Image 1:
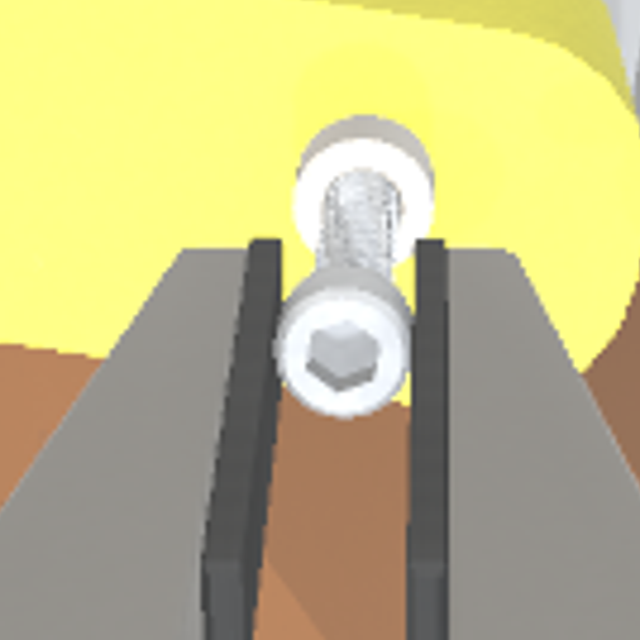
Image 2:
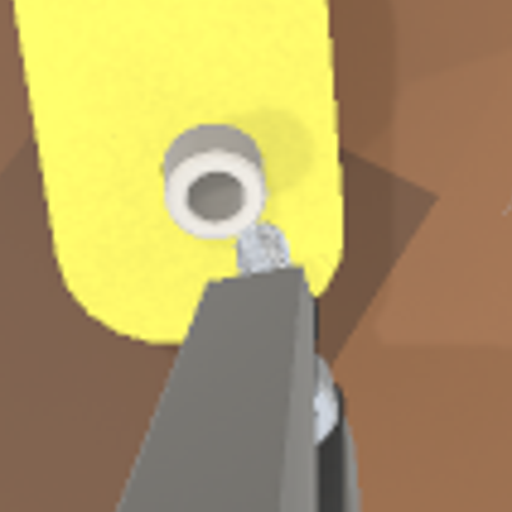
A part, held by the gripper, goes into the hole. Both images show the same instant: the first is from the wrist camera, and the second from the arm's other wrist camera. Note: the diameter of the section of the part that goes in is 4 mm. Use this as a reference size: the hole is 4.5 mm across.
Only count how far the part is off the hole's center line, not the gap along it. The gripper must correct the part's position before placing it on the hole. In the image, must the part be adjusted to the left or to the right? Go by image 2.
To the left

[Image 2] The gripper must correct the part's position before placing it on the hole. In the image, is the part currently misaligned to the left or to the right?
To the right
